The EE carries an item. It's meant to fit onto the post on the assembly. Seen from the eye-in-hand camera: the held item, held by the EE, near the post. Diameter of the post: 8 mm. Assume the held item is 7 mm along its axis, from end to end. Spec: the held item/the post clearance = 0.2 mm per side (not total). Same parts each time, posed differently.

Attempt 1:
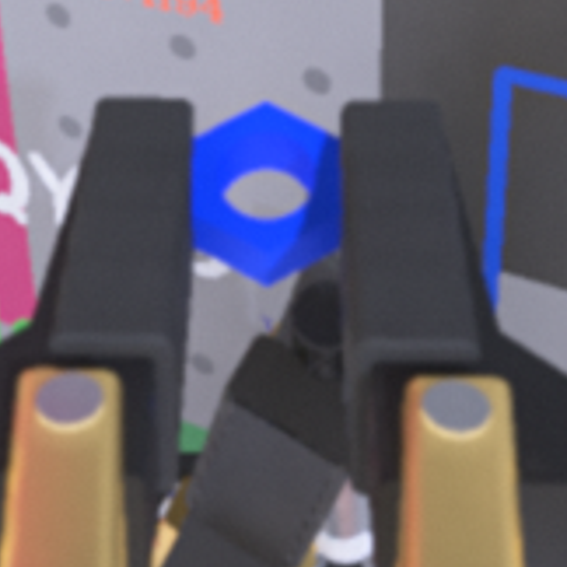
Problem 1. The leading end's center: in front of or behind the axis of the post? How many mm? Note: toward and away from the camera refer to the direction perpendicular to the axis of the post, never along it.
1.3 mm in front

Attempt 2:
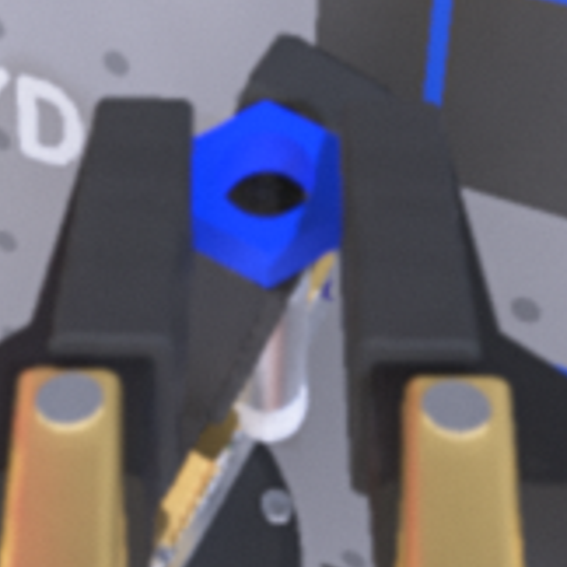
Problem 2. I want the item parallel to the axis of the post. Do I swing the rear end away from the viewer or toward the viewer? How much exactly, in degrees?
0°
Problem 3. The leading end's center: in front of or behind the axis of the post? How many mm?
10.6 mm in front

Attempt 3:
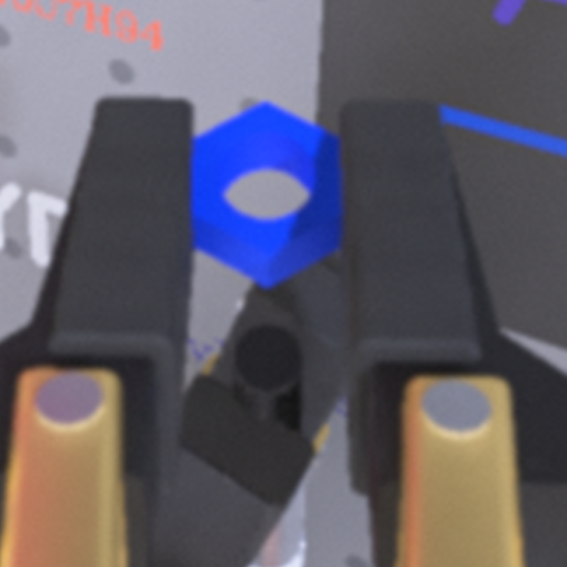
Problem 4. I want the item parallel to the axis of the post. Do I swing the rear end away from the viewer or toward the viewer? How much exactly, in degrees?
0°
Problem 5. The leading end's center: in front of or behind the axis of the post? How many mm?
0.0 mm

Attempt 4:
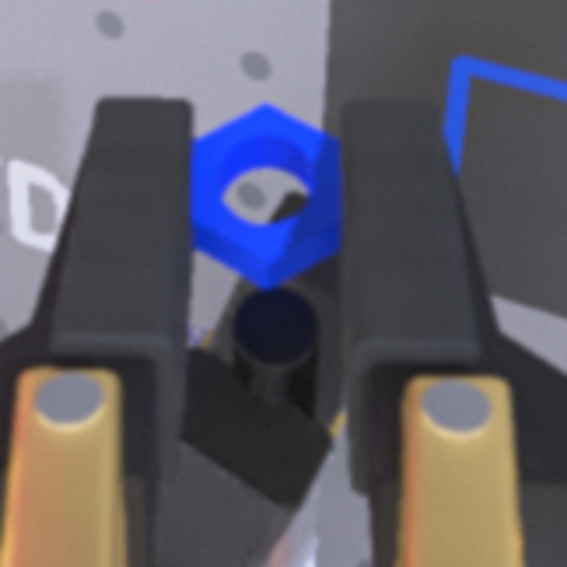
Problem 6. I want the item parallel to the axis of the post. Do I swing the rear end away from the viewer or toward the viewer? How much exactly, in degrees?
4° away
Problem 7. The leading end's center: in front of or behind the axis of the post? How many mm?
9.7 mm behind

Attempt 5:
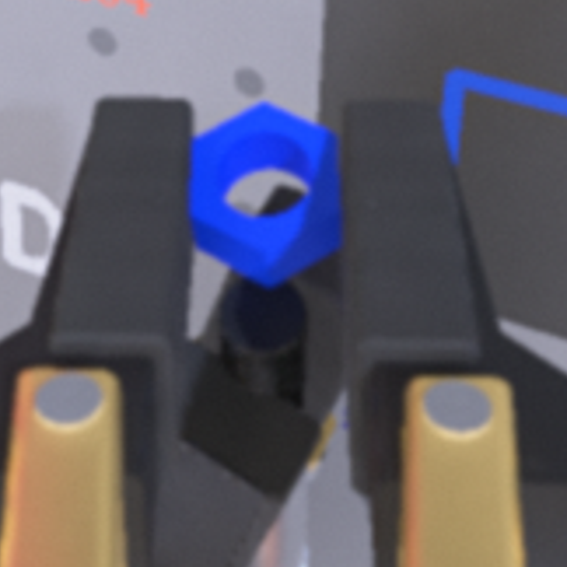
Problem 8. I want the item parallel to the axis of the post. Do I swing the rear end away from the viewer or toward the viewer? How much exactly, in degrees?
1° away
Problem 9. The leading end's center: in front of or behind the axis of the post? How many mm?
9.4 mm behind

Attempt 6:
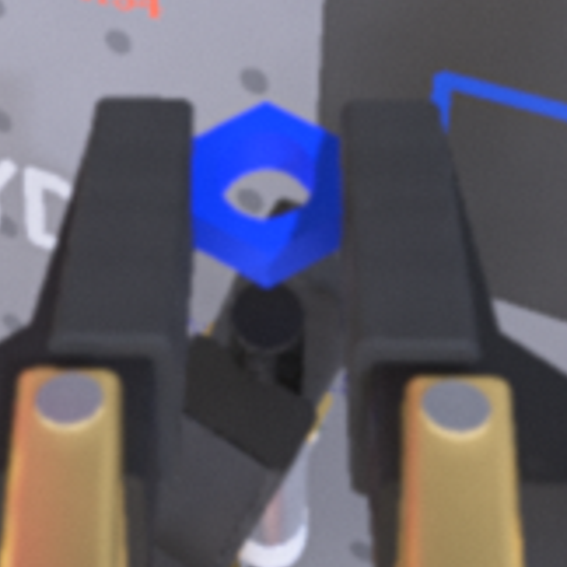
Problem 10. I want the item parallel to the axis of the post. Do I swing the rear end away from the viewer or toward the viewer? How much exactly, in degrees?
0°
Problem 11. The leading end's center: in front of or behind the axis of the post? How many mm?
0.1 mm behind

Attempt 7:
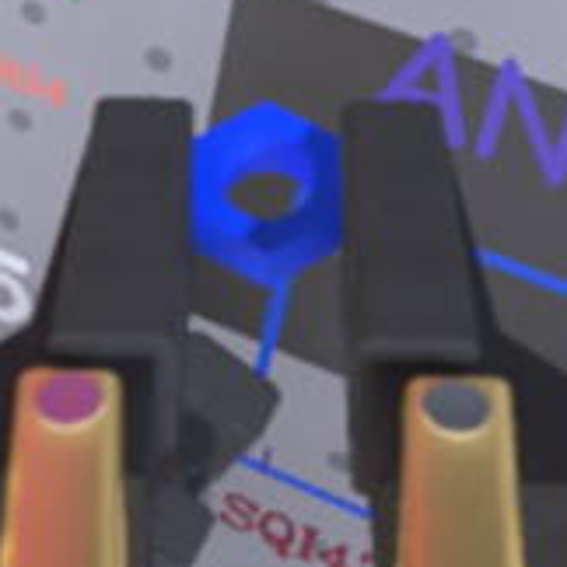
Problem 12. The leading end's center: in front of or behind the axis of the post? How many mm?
2.4 mm in front

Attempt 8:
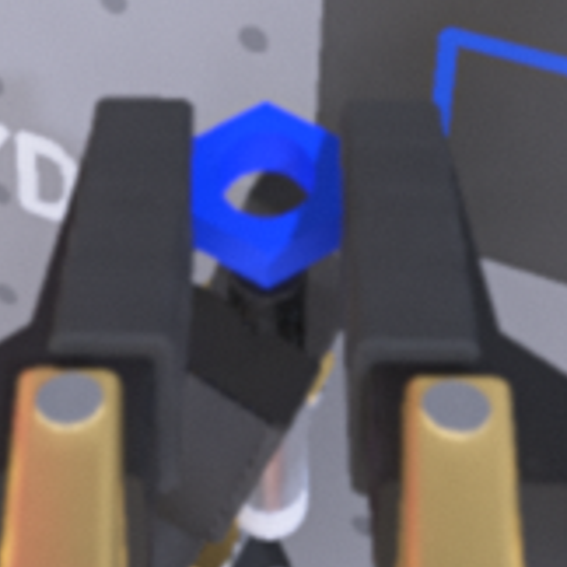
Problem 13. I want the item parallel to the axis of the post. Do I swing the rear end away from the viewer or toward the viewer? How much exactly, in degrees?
0°
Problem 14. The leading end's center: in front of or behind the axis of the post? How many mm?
0.1 mm behind
